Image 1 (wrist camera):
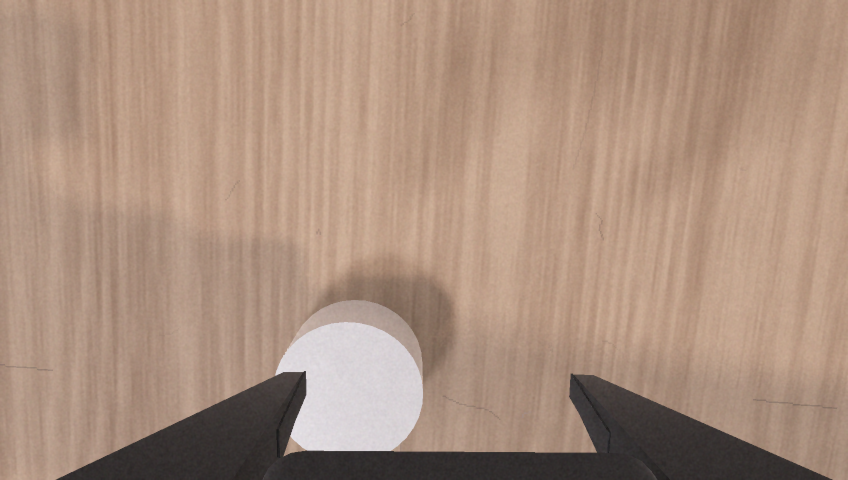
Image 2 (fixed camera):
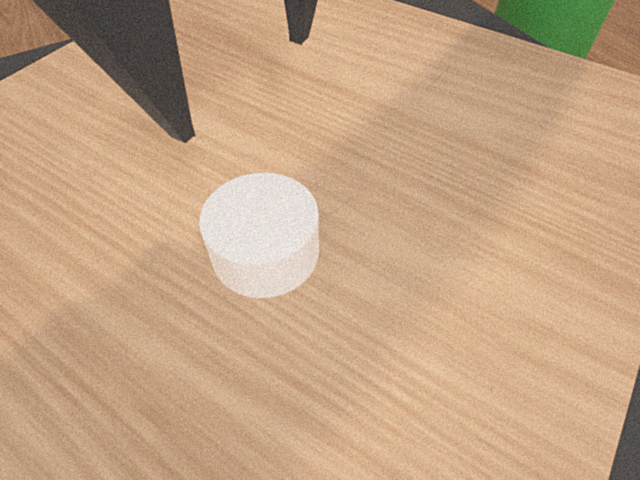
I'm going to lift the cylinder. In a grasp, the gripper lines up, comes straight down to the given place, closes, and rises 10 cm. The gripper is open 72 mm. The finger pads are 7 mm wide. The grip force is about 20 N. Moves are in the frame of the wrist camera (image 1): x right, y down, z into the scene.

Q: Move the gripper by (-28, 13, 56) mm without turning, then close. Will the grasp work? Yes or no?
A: Yes
